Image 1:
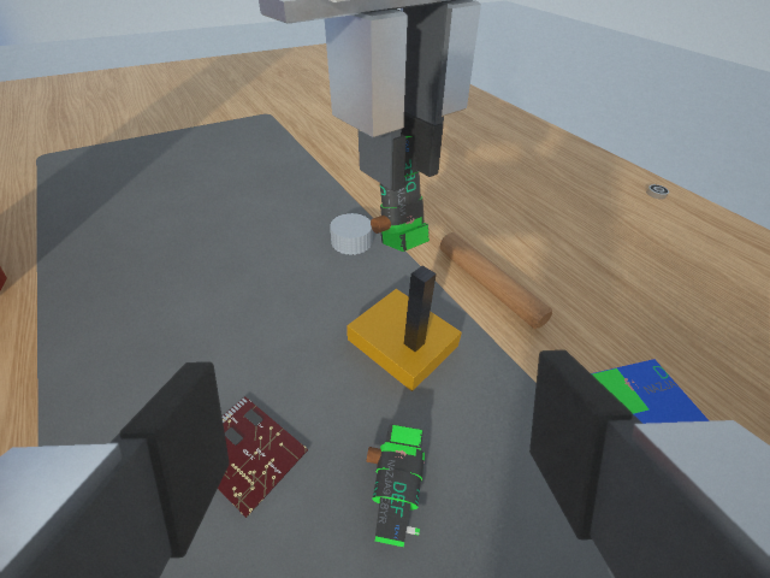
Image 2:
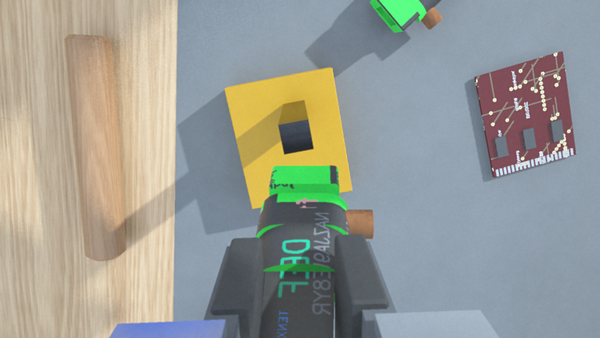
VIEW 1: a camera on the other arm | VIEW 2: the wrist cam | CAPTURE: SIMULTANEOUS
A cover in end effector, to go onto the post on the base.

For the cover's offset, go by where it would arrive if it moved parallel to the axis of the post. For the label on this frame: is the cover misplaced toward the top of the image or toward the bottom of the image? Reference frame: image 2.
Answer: Bottom
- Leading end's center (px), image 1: (405, 242)
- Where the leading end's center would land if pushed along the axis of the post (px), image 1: (403, 261)
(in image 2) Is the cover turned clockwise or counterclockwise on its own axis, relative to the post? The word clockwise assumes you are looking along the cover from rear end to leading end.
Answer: Clockwise
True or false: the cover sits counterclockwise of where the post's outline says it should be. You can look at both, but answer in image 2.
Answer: False.
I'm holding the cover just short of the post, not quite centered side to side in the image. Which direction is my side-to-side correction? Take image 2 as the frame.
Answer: Leftward.
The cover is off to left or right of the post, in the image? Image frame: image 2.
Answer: Right
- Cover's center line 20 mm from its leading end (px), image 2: (303, 239)
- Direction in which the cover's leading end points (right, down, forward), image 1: [0.11, 0.87, 0.48]
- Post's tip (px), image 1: (423, 273)
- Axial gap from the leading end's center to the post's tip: 13 mm
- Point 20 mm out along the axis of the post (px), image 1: (427, 243)
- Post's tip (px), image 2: (296, 137)
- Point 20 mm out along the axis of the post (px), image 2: (296, 151)
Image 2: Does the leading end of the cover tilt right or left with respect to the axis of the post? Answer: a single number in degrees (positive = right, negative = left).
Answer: 3
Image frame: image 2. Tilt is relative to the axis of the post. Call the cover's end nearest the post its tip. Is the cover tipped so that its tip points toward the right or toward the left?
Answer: Its tip points toward the right.
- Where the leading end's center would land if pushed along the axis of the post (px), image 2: (304, 178)
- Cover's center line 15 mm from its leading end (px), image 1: (402, 214)
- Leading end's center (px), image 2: (305, 192)
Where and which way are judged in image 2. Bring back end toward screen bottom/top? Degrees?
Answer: Toward screen top, 18°
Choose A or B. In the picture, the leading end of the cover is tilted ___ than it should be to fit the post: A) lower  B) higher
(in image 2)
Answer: B
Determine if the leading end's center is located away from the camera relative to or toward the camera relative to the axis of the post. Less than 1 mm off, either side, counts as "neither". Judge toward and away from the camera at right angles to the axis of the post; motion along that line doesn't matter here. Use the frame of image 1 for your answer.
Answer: Away
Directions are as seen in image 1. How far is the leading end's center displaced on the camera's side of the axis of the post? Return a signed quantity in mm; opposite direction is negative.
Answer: -8
